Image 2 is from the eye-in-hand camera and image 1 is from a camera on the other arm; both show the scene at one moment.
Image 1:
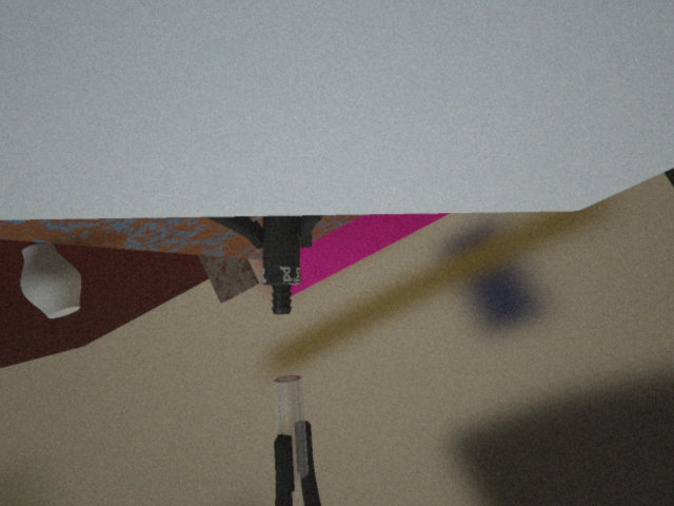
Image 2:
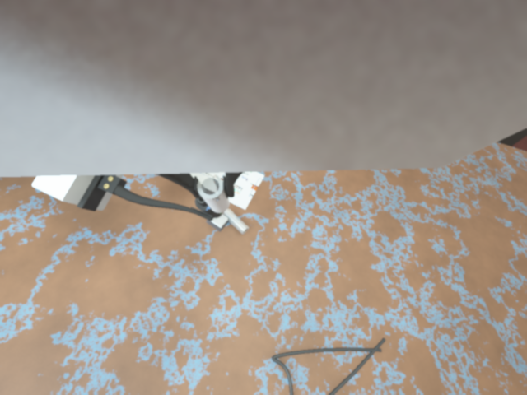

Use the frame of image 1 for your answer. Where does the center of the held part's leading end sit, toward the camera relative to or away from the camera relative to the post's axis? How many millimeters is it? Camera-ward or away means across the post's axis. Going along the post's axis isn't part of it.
20.4 mm away
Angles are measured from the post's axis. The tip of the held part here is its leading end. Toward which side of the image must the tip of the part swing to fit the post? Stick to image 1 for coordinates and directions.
Right
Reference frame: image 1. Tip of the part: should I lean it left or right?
Right.
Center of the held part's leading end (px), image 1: [287, 378]
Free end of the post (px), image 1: [281, 313]
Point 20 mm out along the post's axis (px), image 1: [282, 360]
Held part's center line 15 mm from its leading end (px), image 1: [289, 410]
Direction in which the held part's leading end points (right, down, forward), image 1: [-0.08, -0.99, 0.14]
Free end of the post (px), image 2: [201, 198]
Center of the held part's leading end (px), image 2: [219, 203]
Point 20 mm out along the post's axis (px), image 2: [196, 194]
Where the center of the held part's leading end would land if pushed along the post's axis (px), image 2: [224, 209]
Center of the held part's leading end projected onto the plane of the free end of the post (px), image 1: [287, 310]
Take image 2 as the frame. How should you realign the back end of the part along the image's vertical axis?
Tilt it down
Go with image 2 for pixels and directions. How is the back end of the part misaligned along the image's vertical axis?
Tilted up
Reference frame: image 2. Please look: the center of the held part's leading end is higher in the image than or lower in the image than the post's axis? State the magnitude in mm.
8.3 mm lower
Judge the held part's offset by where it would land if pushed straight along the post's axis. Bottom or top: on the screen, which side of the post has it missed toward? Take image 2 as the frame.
bottom
